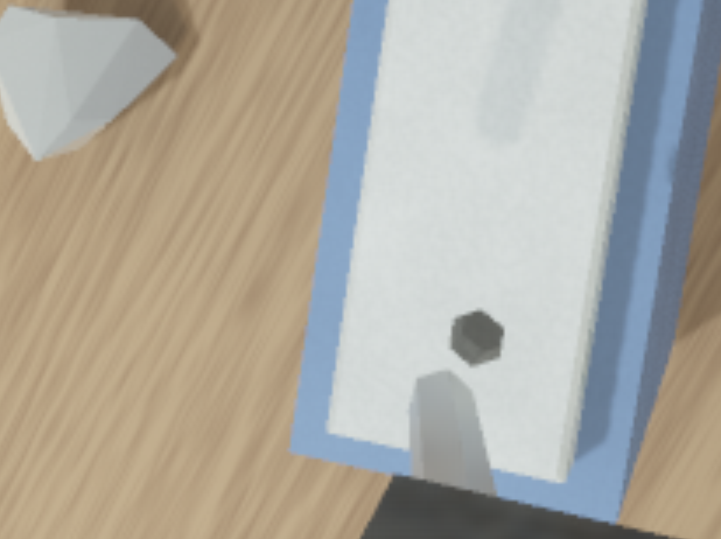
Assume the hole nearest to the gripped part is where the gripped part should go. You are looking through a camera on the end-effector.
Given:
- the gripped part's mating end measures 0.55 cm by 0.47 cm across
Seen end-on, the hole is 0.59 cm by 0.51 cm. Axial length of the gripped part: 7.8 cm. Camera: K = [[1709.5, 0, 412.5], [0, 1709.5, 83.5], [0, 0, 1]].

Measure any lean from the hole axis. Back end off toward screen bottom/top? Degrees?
Toward screen top, 3°
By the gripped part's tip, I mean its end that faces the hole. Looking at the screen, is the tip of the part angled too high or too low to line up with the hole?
Too low
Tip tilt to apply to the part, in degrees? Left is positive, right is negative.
-13°
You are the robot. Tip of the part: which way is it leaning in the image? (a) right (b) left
b
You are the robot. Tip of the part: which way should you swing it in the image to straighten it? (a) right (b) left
a
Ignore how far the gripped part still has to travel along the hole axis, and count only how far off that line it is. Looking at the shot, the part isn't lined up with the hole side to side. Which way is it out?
Right
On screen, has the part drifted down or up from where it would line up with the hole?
Up
